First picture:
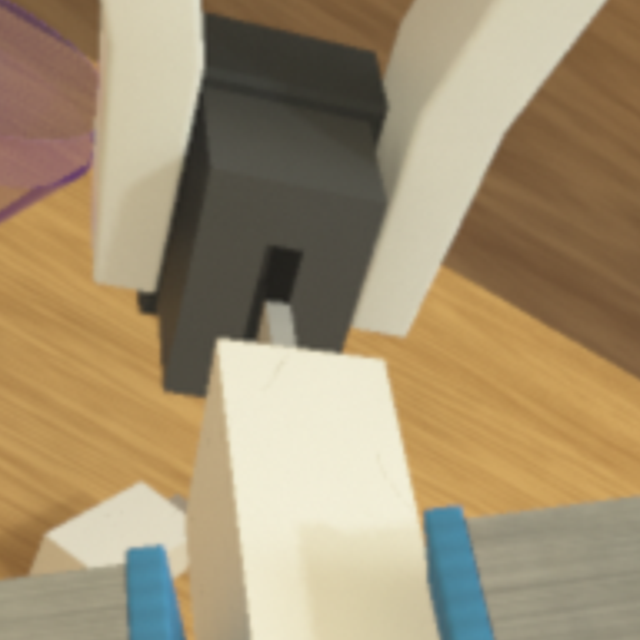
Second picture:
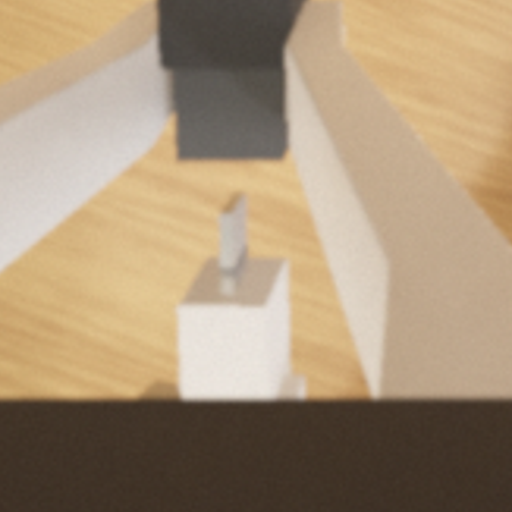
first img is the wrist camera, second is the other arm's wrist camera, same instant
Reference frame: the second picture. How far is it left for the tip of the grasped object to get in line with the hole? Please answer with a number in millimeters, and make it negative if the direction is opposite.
-2
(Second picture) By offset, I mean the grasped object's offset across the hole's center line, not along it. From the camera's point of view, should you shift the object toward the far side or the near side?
The far side
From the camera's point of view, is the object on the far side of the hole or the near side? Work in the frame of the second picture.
The near side
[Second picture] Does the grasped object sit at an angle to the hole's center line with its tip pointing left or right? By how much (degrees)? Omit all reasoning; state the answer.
0°
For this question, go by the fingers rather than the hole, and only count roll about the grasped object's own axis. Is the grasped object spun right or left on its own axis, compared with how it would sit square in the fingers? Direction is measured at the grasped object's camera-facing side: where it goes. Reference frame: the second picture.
Right
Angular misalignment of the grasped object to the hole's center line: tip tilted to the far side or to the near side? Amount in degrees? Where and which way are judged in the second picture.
0°
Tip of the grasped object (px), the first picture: [267, 350]
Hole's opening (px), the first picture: [271, 301]
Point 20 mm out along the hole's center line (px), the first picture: [292, 450]
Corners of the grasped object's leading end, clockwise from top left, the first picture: [265, 301], [287, 304], [268, 395], [247, 393]
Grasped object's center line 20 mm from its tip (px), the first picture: [290, 512]
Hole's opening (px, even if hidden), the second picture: [243, 136]
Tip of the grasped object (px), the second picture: [232, 202]
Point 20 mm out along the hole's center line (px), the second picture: [246, 266]
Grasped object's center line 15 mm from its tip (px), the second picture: [235, 300]
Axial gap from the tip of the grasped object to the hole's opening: 9 mm
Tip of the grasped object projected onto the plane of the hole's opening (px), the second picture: [230, 140]
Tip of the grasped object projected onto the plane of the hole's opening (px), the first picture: [257, 282]
